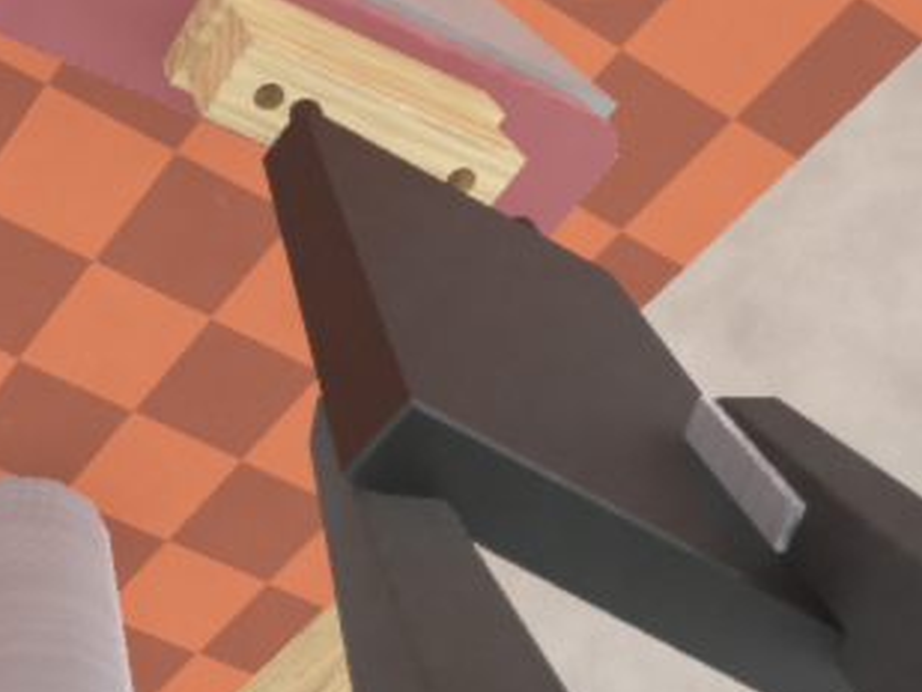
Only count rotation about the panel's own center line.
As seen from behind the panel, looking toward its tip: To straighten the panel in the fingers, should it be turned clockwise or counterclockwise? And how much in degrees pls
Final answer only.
27.2° counterclockwise
